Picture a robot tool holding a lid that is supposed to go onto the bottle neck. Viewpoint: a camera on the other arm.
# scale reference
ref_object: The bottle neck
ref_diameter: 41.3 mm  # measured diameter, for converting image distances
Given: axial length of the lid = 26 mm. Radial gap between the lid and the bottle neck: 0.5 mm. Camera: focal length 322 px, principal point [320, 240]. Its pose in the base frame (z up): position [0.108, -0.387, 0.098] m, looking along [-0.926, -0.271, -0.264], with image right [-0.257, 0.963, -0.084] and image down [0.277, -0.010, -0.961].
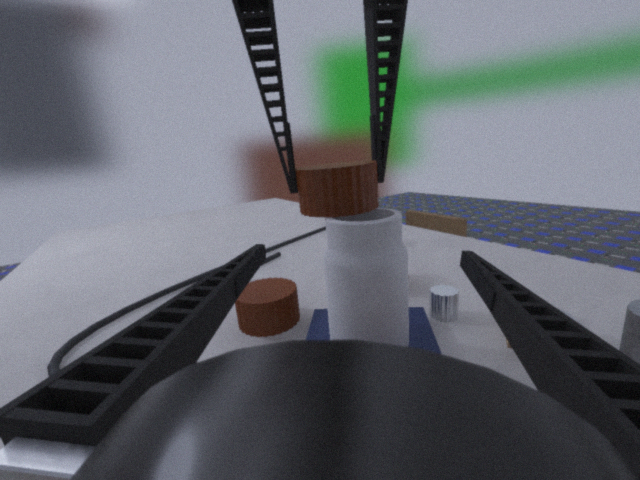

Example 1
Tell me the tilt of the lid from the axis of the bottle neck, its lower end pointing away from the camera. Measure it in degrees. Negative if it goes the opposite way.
1
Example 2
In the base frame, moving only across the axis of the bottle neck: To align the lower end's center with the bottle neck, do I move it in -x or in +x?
+x
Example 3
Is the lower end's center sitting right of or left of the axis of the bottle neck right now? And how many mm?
Left, 13.2 mm
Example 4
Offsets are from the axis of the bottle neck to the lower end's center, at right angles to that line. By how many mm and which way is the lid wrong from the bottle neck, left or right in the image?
13.2 mm left
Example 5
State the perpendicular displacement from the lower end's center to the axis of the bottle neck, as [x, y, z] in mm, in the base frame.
[15.9, 16.3, 0.0]
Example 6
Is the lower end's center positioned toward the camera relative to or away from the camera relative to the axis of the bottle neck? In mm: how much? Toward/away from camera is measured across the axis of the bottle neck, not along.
Can't tell exactly from this view: somewhere between 13.0 mm away and 25.0 mm away. A closer look or another angle would help.
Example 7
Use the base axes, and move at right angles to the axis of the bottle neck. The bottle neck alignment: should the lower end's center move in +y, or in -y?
+y
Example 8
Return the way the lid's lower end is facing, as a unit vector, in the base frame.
[-0.02, 0.01, -1.00]
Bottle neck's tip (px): [362, 214]
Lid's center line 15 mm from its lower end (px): [337, 183]
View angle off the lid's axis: 79°
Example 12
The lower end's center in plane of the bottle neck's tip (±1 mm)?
Yes
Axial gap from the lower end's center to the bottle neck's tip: 1.0 mm
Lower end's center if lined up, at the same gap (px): [362, 212]
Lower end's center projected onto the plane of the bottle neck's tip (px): [339, 210]
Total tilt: 1°
